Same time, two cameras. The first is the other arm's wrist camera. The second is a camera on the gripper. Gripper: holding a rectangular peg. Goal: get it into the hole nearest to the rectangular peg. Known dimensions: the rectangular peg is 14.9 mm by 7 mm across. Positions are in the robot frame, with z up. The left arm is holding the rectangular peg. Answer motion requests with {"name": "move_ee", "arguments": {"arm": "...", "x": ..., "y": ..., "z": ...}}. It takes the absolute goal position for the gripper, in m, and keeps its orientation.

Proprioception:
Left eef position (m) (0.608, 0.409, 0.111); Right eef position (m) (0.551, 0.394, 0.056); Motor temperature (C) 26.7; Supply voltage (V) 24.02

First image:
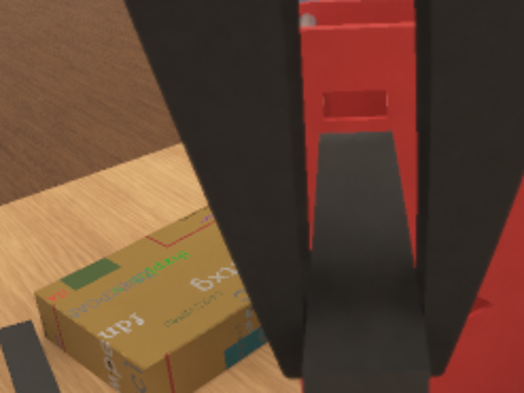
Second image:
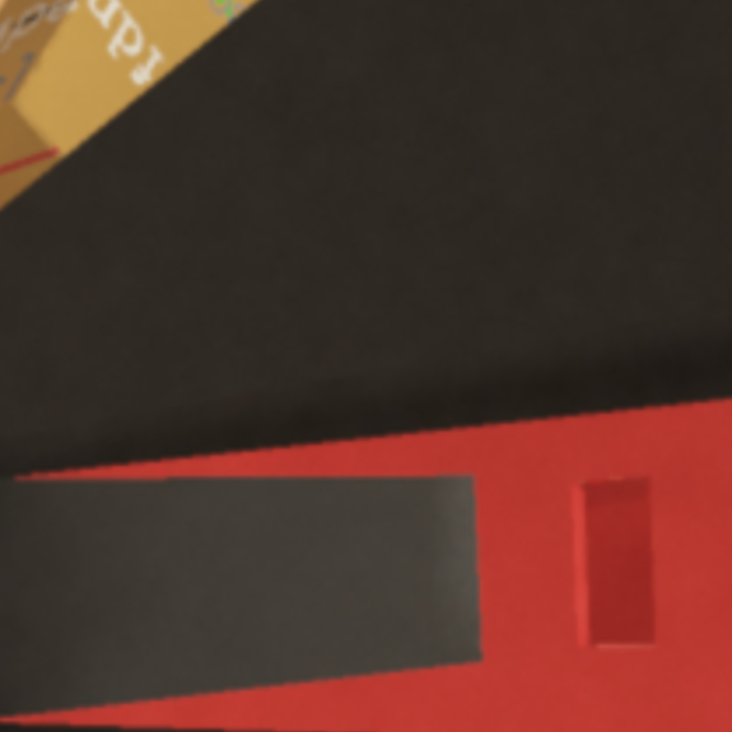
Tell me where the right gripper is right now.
(0.551, 0.394, 0.056)

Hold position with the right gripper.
{"name": "move_ee", "arguments": {"arm": "right", "x": 0.551, "y": 0.394, "z": 0.056}}
